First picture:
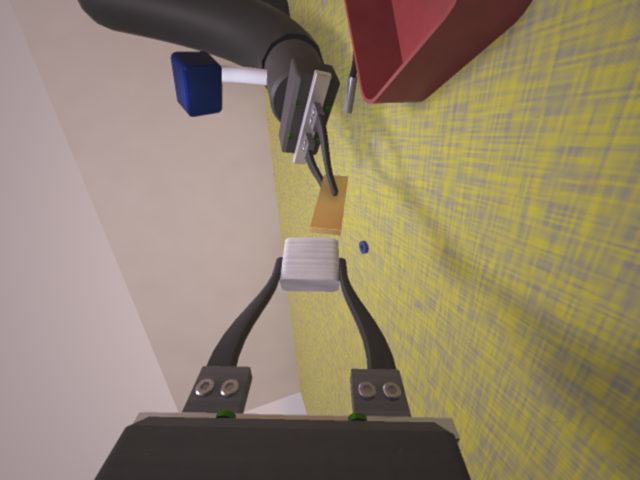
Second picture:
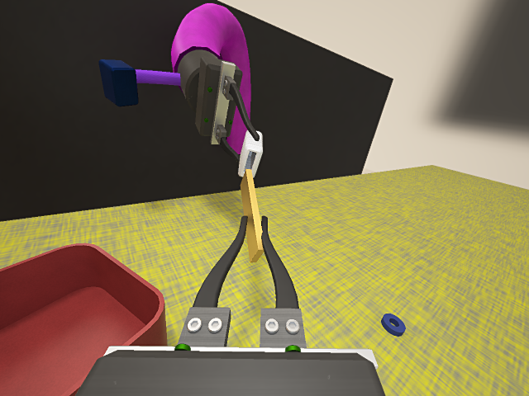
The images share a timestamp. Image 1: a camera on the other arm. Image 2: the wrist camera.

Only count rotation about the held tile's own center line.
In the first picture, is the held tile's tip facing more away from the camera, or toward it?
Toward
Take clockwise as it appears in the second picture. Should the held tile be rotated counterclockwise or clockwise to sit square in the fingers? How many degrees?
17.7° counterclockwise
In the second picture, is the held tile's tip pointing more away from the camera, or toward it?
Away
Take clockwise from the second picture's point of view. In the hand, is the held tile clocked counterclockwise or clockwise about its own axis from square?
Clockwise
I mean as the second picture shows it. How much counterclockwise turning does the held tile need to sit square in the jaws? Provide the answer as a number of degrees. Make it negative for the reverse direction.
+17.7
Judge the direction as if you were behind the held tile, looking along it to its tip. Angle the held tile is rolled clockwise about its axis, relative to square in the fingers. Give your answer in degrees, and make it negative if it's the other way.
+17.7
